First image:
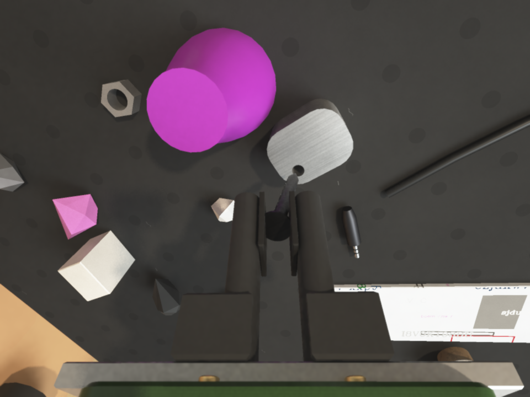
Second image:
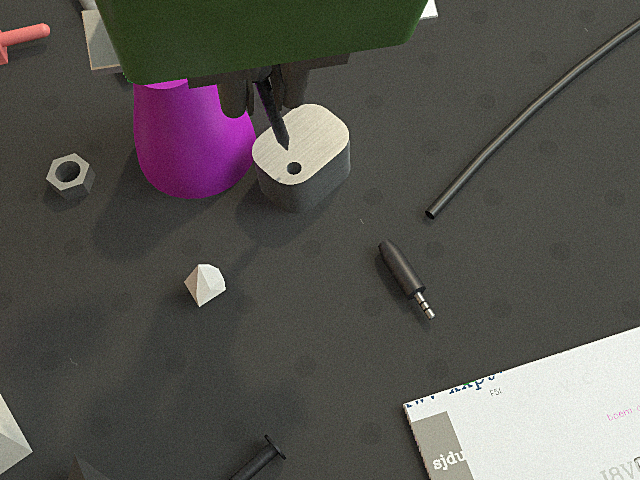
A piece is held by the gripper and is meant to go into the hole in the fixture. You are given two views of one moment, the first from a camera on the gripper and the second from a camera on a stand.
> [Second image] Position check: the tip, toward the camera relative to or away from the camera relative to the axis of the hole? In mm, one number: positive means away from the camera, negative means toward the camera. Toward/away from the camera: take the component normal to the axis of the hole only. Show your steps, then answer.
The second image: tip at (287, 149), hole at (294, 168)
The first image: tip at (295, 173), hole at (298, 170)
Let g be the gap along the axis, d the offset away from the second image's camera, and s the offset to the right in the second image
s ≈ -1.7 mm
In the second image it looks 8.6 mm out along the axis: 0.55 g + 0.84 d = 8.6
In the first image it looks 1.7 mm out along the axis: 0.4 g - 0.92 d + 0.05 s = 1.7
Solving: g = 11.2 mm, d = 2.9 mm
So: 2.9

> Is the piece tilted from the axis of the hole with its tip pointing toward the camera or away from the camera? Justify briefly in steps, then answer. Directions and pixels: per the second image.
If it were straight, the piece would be seen about 35° from end-on
It's seen about 38° from end-on
Its rear end leans 38 - 35 = 3° away from the camera, so its tip points toward the camera
So: Toward

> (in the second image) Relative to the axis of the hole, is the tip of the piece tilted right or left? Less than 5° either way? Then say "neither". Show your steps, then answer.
Tip at (287, 149)
50 mm back along its center line: (260, 77)
If it were straight, that would be at (275, 78)
The difference has a component of 14.7 px left
At about 2.53 px/mm, that's 14.7 / 2.53 = 5.8 mm
Its rear end leans asin(5.8 / 50) = 7° that way, so its tip points right
So: Right

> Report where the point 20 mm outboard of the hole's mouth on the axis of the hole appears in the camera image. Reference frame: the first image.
(297, 186)

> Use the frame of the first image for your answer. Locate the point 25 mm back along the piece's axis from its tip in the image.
(288, 193)

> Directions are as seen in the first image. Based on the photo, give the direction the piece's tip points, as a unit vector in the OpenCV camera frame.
[0.22, -0.43, 0.87]

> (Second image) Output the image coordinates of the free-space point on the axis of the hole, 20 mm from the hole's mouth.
(290, 143)

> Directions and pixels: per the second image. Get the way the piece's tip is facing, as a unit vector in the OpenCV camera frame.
[0.18, 0.48, 0.86]

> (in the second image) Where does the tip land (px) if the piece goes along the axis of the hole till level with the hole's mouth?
(289, 163)

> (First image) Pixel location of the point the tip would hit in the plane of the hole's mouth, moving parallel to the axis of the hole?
(295, 165)

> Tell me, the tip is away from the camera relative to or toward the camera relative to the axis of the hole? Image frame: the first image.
Toward

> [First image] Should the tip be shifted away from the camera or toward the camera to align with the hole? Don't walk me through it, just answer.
Away
